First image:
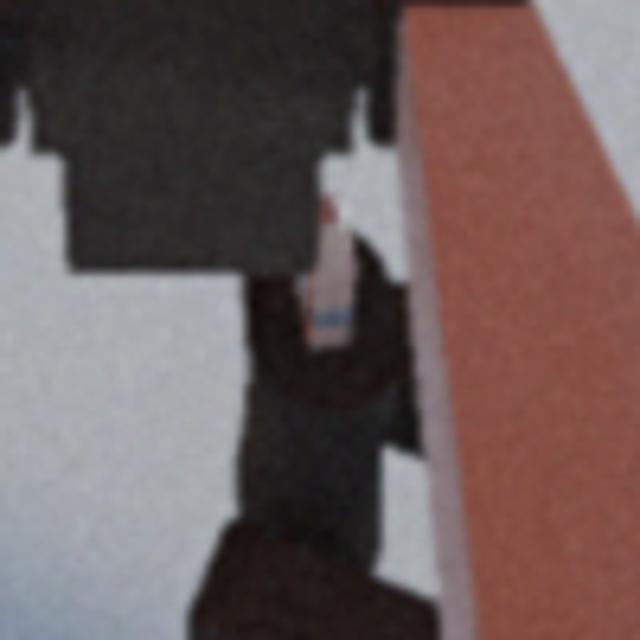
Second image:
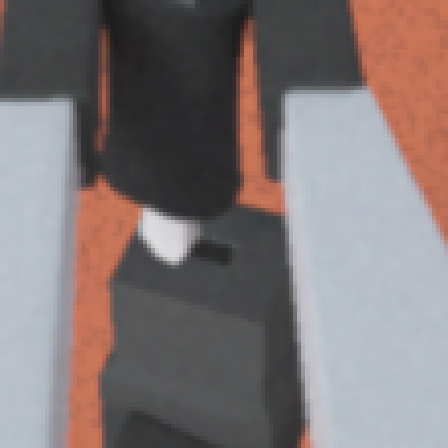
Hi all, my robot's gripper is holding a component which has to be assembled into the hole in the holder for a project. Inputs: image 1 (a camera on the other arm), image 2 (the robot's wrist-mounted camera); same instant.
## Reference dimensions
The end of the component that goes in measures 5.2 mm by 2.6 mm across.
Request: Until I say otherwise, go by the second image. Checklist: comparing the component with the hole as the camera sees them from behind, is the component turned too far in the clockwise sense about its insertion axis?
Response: Yes
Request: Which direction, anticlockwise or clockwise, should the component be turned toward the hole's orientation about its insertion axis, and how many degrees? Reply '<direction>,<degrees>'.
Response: anticlockwise,9
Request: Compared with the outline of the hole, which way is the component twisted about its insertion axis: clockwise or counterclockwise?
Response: It's twisted clockwise.
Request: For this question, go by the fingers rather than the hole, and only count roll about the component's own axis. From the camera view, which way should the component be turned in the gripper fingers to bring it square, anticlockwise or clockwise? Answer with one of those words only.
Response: anticlockwise
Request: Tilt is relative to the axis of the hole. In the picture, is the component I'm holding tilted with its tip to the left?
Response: Yes
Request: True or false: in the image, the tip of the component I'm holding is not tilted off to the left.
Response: False
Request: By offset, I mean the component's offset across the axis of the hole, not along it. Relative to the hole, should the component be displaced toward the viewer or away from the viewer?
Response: Away from the viewer
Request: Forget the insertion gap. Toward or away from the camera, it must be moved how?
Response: Away from the camera
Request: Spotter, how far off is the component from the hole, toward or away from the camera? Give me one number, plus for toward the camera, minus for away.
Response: +8.2 mm
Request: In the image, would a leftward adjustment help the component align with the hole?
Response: No
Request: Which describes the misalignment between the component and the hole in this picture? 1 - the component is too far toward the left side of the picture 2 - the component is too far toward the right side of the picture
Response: 1
